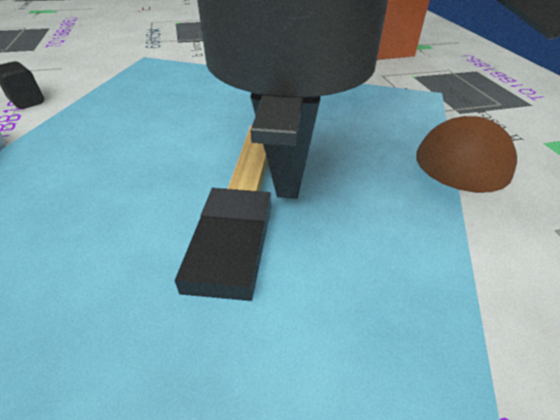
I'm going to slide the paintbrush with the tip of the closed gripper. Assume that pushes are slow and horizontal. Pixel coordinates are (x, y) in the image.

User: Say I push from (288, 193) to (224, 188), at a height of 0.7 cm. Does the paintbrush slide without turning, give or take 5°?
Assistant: No
